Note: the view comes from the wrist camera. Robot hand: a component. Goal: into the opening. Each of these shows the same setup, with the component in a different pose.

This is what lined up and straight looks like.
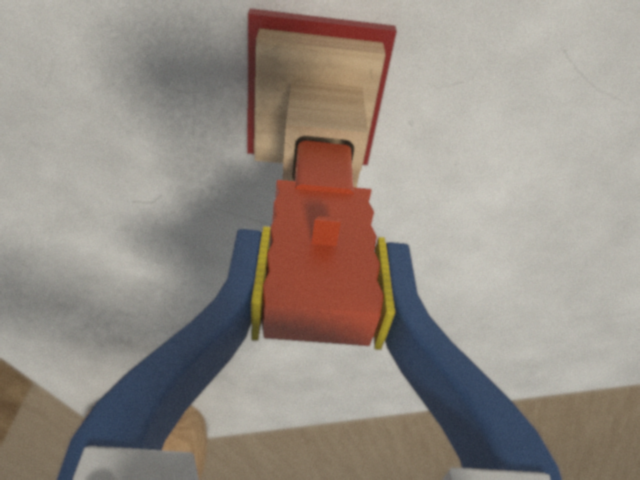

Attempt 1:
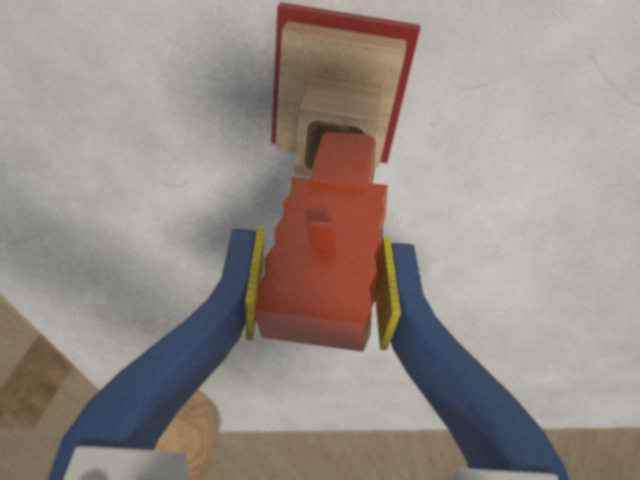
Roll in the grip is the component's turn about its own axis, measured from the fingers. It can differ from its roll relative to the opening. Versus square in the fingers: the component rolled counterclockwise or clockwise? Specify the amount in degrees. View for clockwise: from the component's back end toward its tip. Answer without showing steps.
Counterclockwise, 9.7 degrees
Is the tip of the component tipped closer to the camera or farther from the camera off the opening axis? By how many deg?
Closer, 8.9 degrees
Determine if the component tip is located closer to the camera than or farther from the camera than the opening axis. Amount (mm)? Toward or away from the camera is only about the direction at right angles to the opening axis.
Closer, 4.0 mm
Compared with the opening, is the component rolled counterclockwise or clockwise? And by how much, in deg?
Counterclockwise, 8.5 degrees
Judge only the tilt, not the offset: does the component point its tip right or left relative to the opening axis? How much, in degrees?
Right, 1.3 degrees
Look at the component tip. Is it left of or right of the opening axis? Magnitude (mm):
Right, 5.3 mm
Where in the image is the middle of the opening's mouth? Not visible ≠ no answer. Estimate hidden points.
[333, 149]
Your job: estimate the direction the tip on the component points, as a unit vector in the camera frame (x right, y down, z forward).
[0.18, -0.75, 0.63]
